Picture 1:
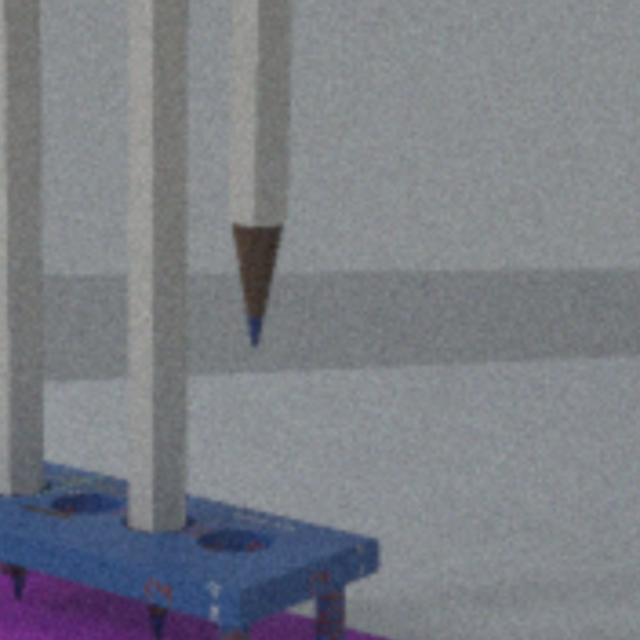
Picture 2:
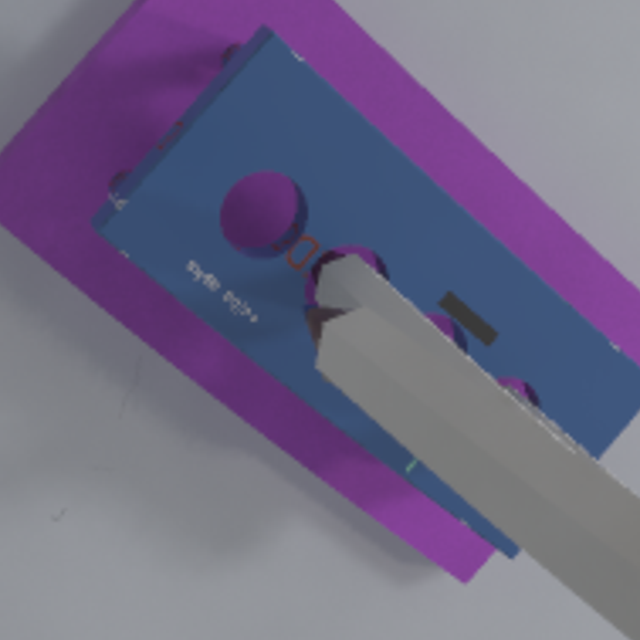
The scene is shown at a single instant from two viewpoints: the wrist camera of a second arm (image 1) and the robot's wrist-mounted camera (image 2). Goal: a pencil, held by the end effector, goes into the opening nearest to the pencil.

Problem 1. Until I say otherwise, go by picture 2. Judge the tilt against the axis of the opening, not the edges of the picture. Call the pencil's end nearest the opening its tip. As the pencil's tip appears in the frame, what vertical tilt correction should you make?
Tip tilted up
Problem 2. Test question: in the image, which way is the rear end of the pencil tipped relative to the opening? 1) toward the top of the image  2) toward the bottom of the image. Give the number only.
1
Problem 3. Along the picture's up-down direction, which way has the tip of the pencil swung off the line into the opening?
Downward
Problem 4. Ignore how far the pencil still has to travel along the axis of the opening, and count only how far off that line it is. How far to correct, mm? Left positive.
-3.2 mm
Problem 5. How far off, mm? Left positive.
3.2 mm
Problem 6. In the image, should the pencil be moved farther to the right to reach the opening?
Yes
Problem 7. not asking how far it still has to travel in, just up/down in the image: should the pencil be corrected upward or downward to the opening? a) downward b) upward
b
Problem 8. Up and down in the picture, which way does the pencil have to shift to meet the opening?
Up
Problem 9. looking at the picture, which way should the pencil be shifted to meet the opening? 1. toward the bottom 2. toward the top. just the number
2
